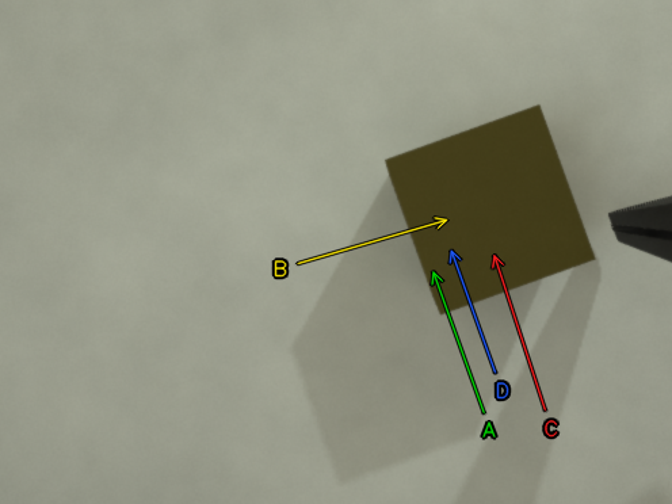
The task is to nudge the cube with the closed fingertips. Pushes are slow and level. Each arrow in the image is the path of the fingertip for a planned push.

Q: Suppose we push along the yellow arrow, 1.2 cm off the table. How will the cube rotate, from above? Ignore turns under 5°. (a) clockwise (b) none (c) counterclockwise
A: b
